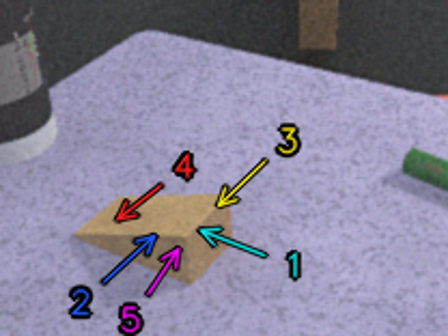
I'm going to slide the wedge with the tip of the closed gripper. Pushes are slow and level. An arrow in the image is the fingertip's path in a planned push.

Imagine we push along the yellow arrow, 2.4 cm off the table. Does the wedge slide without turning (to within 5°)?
No
